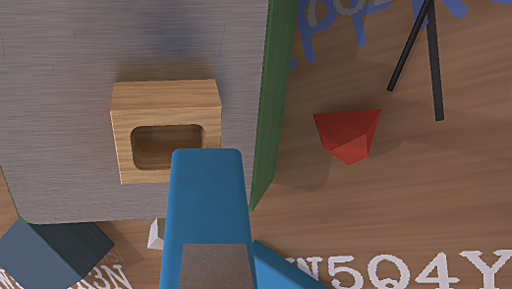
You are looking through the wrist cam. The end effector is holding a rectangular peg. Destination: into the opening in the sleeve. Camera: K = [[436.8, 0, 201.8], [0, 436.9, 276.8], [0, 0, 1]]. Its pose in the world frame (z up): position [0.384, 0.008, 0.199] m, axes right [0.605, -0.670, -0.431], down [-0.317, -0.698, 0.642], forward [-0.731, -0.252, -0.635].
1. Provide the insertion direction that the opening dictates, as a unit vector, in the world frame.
[-0.34, 0.38, -0.86]
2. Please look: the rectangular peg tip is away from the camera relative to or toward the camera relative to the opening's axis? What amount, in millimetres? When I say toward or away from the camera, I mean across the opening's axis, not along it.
Away, 6.4 mm
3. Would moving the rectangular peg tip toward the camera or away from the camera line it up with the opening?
Toward
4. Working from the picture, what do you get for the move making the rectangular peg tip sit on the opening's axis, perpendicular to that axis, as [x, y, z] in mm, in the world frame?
[-3.5, 11.8, 6.5]
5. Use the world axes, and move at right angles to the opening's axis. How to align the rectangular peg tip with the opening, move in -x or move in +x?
-x
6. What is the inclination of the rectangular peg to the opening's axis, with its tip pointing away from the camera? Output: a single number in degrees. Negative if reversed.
0.6
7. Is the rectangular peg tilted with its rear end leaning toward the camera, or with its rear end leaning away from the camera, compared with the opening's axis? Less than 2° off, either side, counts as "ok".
ok
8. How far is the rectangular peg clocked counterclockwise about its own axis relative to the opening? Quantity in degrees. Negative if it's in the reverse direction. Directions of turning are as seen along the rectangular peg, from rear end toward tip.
0.0
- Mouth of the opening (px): (168, 148)
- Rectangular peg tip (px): (206, 168)
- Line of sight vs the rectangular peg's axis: 31.2°
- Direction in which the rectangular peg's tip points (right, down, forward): [0.00, -0.71, 0.71]
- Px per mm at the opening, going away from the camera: 2.6
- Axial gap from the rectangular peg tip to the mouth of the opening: 5.6 mm
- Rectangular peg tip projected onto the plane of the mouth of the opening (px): (205, 160)
